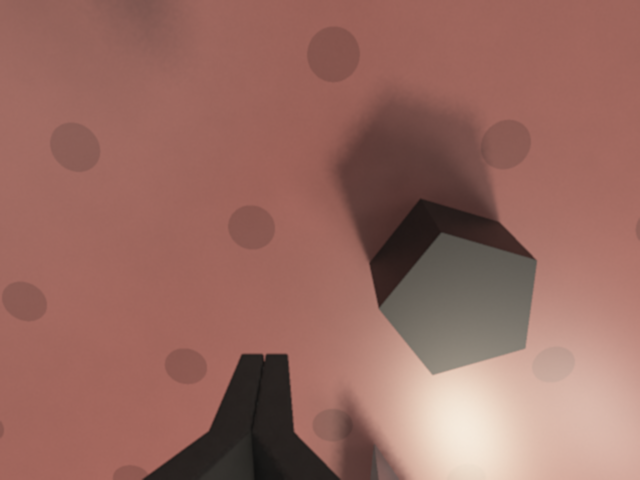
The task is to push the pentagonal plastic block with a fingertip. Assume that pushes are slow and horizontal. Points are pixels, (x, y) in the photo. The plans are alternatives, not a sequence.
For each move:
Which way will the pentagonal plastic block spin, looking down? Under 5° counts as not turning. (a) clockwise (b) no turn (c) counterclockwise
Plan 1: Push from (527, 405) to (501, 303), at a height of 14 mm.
c
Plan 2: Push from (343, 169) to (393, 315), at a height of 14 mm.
c
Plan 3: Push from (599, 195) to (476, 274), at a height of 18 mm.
b
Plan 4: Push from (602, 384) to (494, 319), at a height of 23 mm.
b
